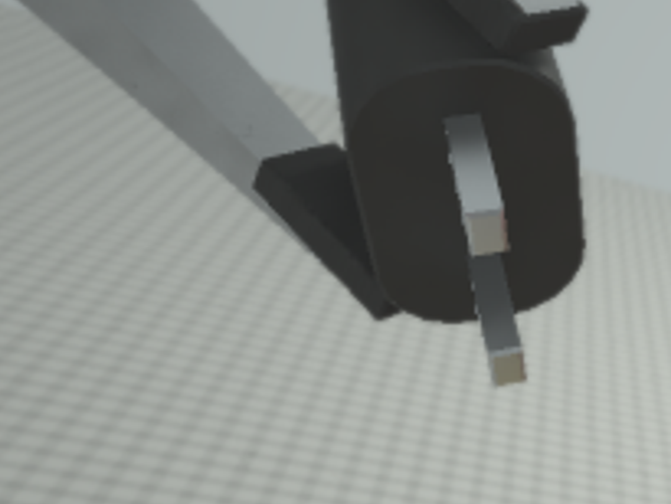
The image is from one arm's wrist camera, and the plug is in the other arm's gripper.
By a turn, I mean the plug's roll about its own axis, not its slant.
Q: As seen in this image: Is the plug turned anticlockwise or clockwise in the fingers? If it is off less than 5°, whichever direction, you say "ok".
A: anticlockwise
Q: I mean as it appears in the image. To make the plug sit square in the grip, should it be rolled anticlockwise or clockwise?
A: clockwise
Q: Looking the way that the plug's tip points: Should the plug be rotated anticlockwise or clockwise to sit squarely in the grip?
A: anticlockwise
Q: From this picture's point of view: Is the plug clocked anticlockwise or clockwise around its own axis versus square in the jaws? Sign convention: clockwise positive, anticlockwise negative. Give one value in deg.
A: -24
